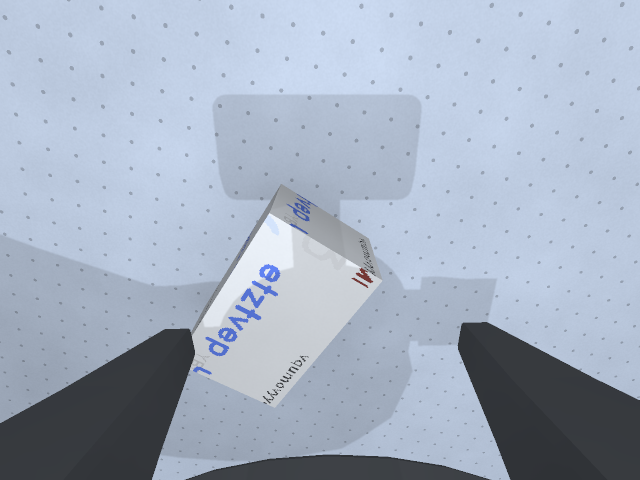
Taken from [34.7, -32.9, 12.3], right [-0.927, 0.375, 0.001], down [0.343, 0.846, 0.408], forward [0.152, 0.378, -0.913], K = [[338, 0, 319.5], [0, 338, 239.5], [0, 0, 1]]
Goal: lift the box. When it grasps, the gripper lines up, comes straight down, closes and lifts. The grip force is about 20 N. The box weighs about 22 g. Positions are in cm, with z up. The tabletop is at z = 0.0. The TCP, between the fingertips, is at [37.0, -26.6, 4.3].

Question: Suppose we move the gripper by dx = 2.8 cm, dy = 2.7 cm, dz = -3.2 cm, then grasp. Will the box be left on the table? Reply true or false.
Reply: true
